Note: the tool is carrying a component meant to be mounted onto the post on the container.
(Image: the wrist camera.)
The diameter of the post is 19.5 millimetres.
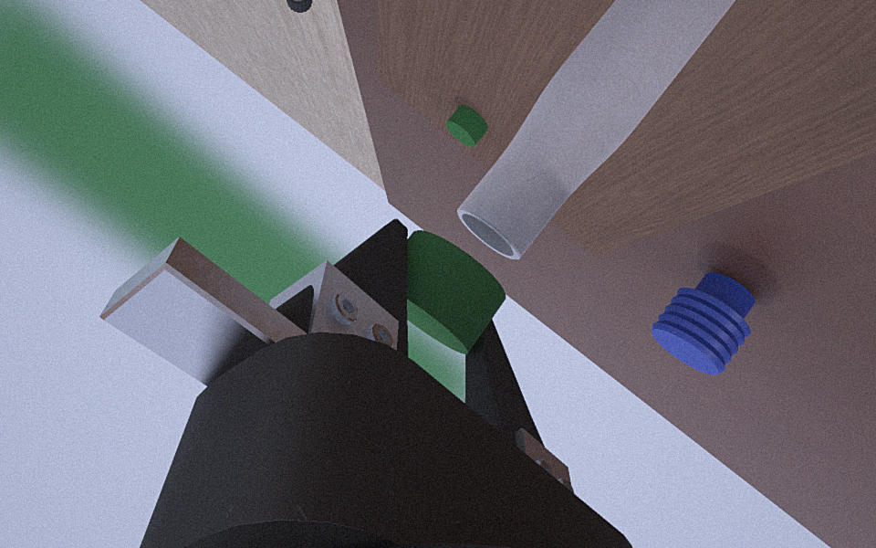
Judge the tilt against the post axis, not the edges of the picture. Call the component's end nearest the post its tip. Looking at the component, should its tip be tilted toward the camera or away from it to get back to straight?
toward
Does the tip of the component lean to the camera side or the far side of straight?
It leans to the far side, by 4.9°.
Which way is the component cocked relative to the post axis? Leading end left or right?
Left
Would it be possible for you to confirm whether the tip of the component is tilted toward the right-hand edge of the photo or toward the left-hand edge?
It is tilted toward the left-hand edge.
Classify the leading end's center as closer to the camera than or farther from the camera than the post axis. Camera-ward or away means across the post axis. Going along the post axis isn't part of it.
Closer
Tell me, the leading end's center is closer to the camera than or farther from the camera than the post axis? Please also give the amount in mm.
Closer, 10.4 mm
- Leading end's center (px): (458, 266)
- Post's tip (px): (487, 235)
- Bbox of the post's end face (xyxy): [456, 209, 519, 260]
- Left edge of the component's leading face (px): (413, 232)
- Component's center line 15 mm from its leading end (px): (420, 319)
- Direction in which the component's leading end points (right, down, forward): [0.58, -0.78, 0.22]
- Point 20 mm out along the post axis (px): (436, 298)
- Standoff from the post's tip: 12.2 mm
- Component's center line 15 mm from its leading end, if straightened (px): (417, 317)
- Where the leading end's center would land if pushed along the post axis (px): (491, 225)
